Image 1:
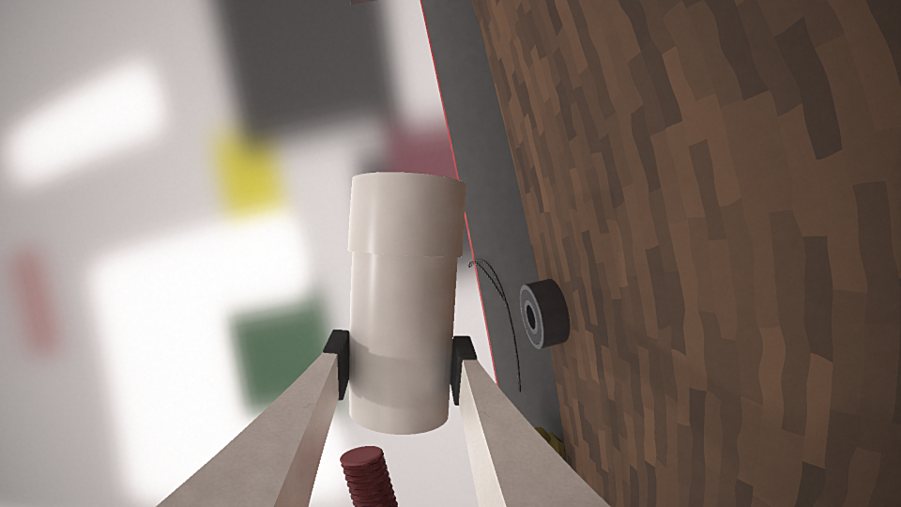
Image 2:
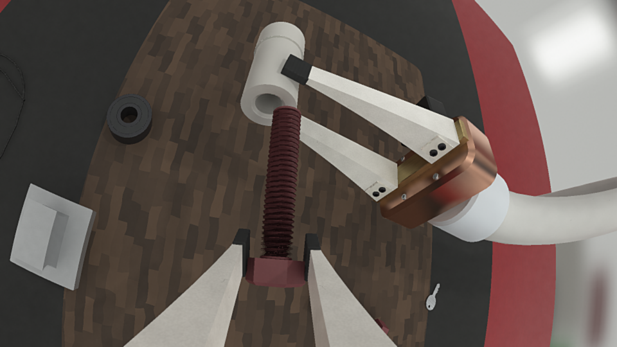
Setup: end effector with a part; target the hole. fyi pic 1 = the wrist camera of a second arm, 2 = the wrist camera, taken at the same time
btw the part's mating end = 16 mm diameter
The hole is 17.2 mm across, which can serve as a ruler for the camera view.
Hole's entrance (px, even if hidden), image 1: (398, 412)
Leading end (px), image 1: (360, 453)
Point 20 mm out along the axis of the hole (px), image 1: (398, 461)
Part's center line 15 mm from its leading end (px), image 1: (371, 490)
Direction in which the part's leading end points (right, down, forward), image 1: [-0.19, -0.98, 0.06]
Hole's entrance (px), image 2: (268, 106)
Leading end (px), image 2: (287, 112)
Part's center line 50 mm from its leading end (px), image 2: (279, 201)
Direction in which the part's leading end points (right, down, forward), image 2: [0.05, -0.95, 0.32]
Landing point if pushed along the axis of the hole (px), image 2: (289, 97)
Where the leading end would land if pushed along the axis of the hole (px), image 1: (360, 420)
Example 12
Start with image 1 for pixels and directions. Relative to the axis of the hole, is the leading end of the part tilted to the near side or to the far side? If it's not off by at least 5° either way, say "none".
Far side
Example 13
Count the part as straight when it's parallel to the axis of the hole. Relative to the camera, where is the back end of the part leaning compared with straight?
Toward the camera
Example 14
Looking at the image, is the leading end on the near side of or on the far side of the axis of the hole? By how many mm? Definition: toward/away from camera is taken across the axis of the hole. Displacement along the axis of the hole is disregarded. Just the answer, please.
Near side, 7.3 mm
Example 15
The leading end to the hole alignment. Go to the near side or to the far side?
Far side
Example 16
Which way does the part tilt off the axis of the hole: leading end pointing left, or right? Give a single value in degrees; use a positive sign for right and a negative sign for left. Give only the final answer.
-13
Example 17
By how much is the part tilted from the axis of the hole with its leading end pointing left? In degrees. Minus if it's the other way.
13
